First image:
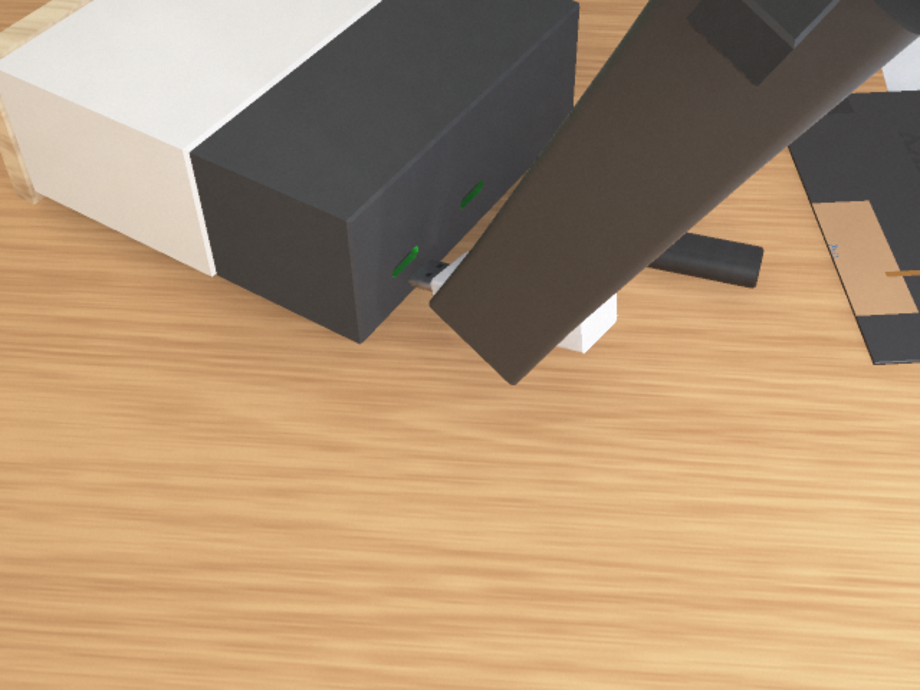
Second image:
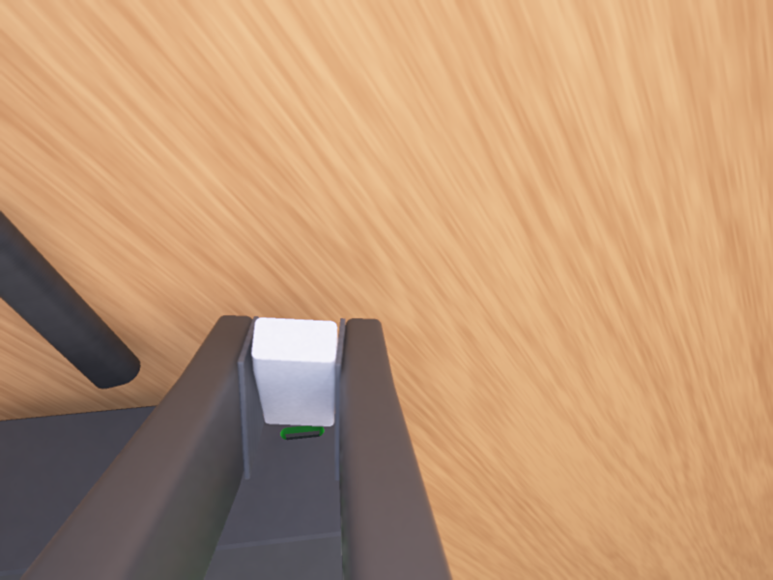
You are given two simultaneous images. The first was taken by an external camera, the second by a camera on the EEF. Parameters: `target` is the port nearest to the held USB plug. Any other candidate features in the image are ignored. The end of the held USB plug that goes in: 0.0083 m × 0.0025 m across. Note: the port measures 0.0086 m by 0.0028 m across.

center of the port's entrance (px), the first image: [405, 261]
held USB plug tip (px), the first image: [421, 272]
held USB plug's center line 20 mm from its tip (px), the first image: [508, 296]
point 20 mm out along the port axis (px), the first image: [494, 301]
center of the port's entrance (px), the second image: [302, 432]
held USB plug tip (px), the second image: [301, 419]
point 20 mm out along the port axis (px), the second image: [297, 378]
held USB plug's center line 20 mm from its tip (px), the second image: [298, 383]
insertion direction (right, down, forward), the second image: [-0.04, 0.62, 0.78]
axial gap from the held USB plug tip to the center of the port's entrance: 4 mm
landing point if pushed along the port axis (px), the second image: [302, 428]
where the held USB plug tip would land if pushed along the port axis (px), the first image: [405, 265]
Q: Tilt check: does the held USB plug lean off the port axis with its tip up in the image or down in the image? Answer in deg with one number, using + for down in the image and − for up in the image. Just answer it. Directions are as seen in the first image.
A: 7
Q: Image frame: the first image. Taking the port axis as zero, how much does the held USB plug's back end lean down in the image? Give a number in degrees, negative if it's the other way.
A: -7
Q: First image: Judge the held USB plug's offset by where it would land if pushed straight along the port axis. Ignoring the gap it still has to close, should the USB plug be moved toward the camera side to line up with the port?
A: Yes
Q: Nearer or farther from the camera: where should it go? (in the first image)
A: nearer
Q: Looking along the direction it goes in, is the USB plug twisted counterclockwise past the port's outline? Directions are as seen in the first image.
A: No.
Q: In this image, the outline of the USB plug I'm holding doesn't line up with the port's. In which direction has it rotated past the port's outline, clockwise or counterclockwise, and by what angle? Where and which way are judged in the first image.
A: Clockwise, 8°.
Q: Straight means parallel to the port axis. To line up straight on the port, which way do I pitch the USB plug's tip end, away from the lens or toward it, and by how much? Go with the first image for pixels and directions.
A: Toward the lens, 9°
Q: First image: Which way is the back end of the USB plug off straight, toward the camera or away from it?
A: Toward the camera, by 9°.
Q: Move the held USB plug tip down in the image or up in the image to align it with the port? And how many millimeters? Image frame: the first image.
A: 1 mm up
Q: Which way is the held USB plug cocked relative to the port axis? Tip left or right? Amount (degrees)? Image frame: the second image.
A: 0°
